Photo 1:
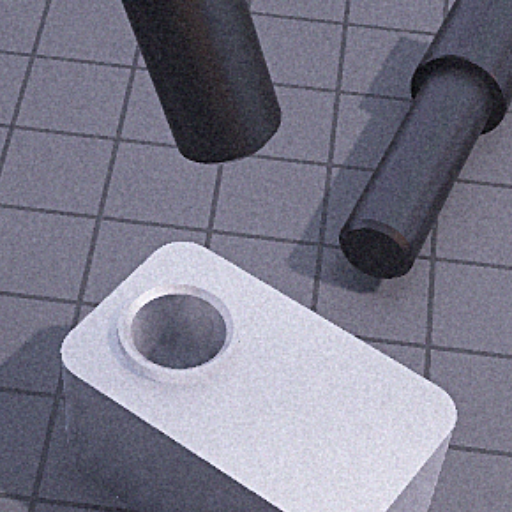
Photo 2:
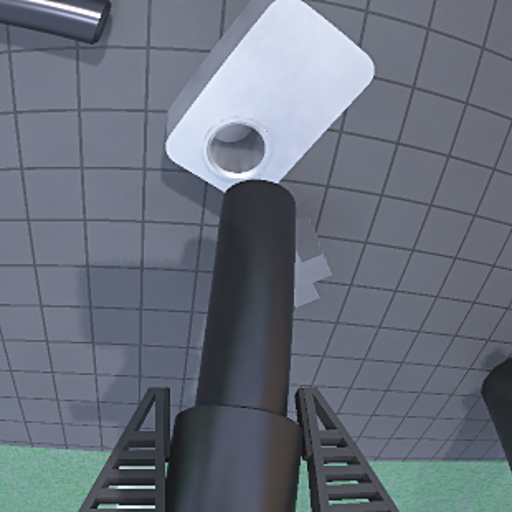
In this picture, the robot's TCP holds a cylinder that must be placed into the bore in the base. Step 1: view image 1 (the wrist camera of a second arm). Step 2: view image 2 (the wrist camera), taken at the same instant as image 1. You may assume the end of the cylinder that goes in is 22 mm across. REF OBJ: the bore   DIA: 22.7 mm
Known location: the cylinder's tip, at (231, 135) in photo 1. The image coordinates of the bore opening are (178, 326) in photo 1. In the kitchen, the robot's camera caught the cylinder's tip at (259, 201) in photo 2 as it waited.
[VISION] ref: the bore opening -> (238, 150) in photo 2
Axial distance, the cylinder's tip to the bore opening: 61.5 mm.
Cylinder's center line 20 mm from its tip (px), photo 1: (202, 51)
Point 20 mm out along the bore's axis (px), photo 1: (180, 270)
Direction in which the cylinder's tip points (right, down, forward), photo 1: [0.29, 0.67, 0.68]
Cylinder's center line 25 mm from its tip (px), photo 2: (254, 268)
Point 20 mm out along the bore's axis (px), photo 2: (243, 170)
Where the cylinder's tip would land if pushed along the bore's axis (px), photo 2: (238, 130)
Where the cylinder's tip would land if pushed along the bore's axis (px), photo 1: (217, 327)
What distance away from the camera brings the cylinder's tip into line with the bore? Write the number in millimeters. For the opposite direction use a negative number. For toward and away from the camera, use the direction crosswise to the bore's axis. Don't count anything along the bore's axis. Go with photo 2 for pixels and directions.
8.8
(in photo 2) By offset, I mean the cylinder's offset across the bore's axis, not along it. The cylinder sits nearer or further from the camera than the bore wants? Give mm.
Nearer, 8.8 mm.
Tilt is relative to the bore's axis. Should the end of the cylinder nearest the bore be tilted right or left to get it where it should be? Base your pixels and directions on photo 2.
left
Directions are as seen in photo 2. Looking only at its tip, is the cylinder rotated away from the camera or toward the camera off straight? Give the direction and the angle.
Toward the camera, 17°
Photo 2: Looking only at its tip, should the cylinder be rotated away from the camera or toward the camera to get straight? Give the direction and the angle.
Away from the camera, 17°
